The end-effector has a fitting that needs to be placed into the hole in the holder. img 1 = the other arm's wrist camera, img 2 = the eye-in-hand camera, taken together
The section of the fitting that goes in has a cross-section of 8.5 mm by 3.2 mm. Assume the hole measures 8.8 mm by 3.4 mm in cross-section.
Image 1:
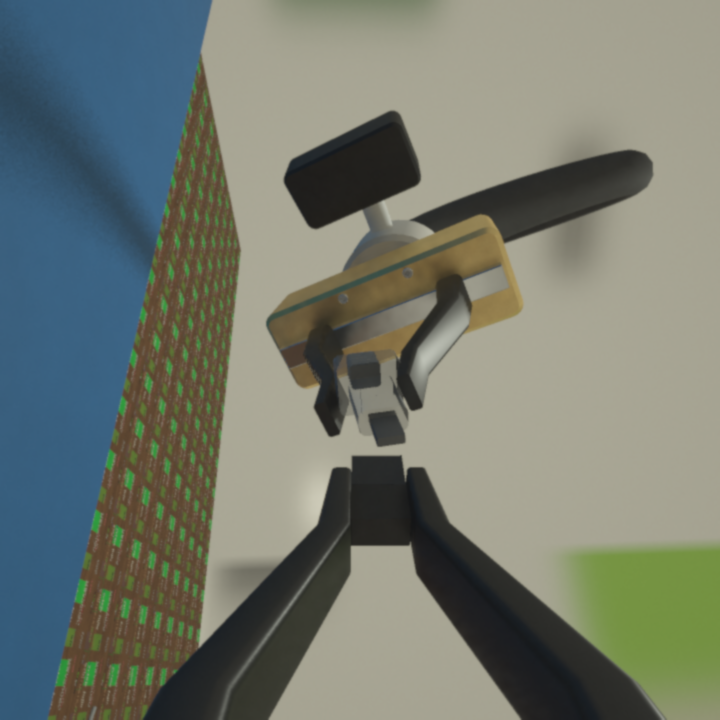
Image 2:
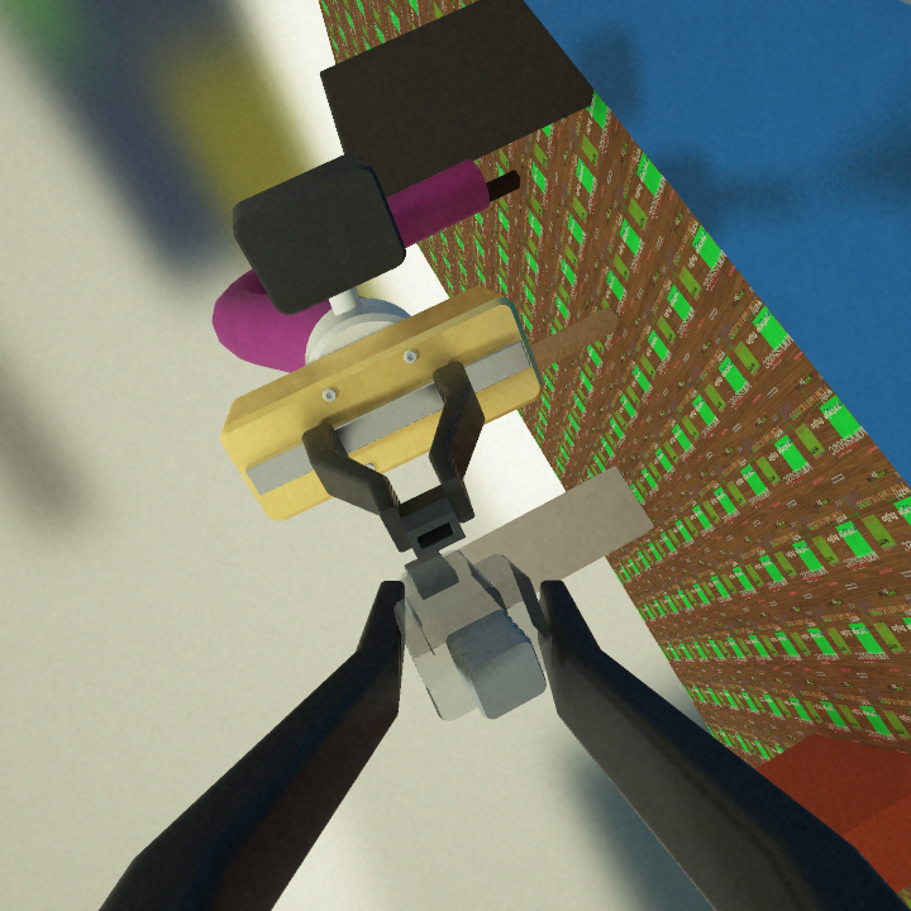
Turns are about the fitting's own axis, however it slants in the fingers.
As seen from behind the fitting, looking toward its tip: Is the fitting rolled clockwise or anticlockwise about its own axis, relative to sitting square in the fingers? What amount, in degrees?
22 deg anticlockwise

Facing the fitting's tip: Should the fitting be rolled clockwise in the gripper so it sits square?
No

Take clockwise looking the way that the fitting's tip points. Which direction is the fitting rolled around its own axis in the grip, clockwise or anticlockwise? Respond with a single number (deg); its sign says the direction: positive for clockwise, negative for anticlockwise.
-22

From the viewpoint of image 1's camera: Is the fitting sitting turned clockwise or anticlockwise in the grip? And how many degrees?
22 deg clockwise
